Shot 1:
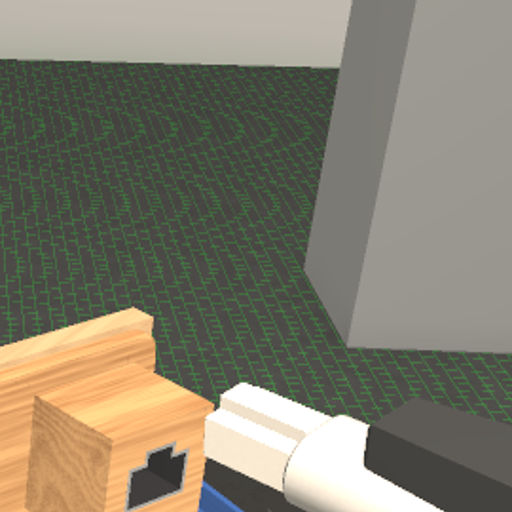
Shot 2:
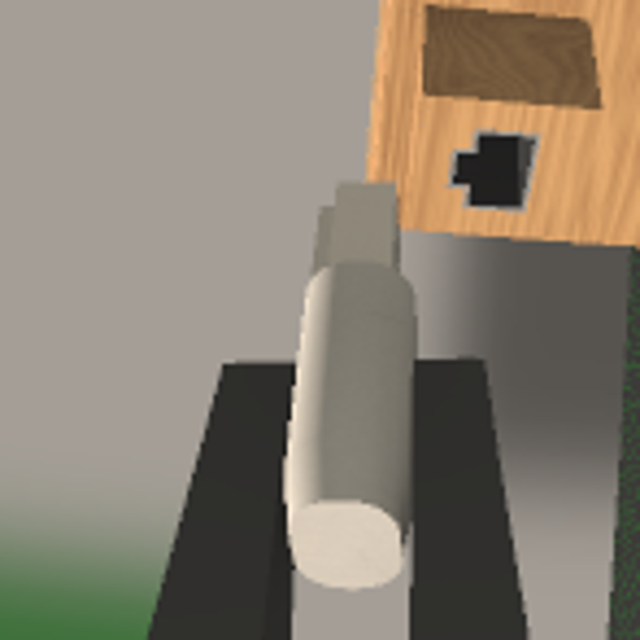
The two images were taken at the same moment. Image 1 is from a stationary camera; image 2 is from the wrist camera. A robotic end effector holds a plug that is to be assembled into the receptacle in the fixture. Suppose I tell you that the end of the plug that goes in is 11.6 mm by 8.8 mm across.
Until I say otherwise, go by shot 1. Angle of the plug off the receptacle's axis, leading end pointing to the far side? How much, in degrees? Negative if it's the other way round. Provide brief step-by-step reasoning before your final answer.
If it were straight, the plug would be seen about 56° from end-on
It's seen about 60° from end-on
Its tail end leans 60 - 56 = 4° to the far side, so its leading end points to the near side
=> -4

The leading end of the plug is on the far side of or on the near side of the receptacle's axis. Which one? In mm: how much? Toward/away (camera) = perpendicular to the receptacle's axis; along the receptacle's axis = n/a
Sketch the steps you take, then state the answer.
Shot 1: leading end at (228, 419), receptacle at (156, 480)
Shot 2: leading end at (370, 220), receptacle at (500, 171)
Let g be the gap along the axis, d the offset away from shot 1's camera, and s the offset downward in shot 1
s ≈ -13.4 mm
In shot 1 it looks 4.2 mm out along the axis: 0.82 g + 0.58 d + 0.02 s = 4.2
In shot 2 it looks 4.8 mm out along the axis: 0.68 g - 0.52 d + 0.51 s = 4.8
Solving: g = 11.1 mm, d = -7.9 mm
=> Near side, 7.9 mm

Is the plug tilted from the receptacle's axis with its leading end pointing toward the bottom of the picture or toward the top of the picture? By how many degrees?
Down, 3°

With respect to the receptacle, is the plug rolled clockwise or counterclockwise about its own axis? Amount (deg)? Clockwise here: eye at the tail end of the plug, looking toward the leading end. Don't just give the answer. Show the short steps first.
Across its leading end, its midline runs from (226, 444) to (230, 394)
Matched to the receptacle, that would run from (224, 446) to (232, 393)
So it's rolled about 7° counterclockwise
=> Counterclockwise, 7°
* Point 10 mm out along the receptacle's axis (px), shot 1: (203, 508)
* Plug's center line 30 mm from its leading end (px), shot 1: (410, 500)
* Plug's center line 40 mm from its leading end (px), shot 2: (348, 503)
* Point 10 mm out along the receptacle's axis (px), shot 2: (503, 230)
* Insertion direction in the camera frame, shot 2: [-0.01, -0.67, 0.75]
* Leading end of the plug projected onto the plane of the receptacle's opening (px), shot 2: (374, 154)
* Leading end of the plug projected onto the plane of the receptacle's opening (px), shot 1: (174, 391)
